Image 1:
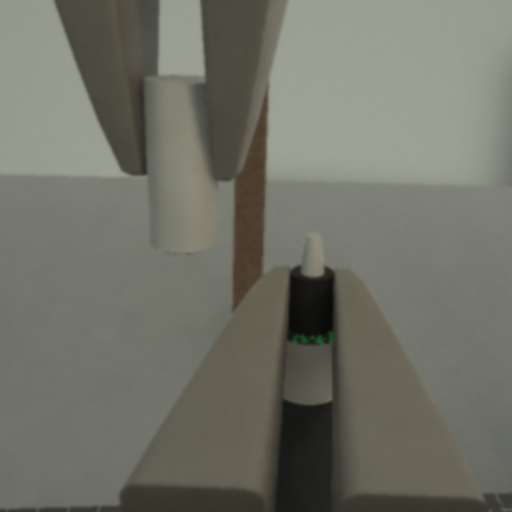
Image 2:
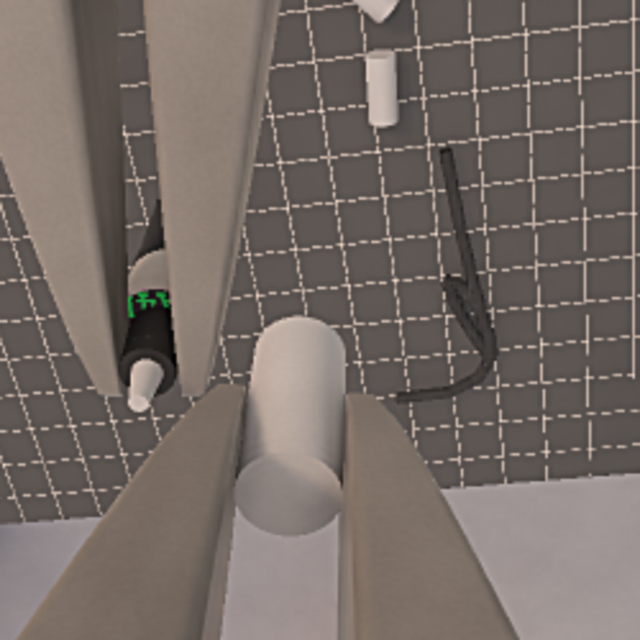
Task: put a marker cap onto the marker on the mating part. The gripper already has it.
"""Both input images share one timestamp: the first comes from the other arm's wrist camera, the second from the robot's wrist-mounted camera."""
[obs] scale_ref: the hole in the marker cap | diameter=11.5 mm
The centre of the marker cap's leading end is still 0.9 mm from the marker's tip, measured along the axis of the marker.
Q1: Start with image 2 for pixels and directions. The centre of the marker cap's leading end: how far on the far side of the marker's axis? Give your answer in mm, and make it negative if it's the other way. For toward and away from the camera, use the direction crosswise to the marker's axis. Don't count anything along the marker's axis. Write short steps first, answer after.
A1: Image 2: leading end at [300, 354], marker at [138, 403]
Image 1: leading end at [184, 242], marker at [313, 235]
Let g be the gap along the axis, d the offset away from image 2's camera, and s the offset to the right in image 2
s ≈ 22.4 mm
In image 2 it looks -13.1 mm out along the axis: 0.61 g + 0.79 d - 0.09 s = -13.1
In image 1 it looks -2.4 mm out along the axis: 0.94 g + 0.33 d + 0.07 s = -2.4
Solving: g = 1.0 mm, d = -14.8 mm
Final answer: -14.8
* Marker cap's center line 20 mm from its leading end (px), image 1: [182, 141]
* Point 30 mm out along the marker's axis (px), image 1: [319, 90]
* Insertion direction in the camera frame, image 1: [-0.03, 0.95, 0.31]
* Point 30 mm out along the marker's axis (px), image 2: [99, 539]
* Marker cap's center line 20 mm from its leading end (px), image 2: [293, 437]
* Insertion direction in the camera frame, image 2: [0.04, -0.51, 0.86]
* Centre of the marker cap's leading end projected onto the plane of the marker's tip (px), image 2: [300, 351]
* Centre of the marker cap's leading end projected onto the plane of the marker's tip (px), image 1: [184, 246]
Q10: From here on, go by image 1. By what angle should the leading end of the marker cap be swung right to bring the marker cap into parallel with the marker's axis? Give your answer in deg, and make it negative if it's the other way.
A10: 0
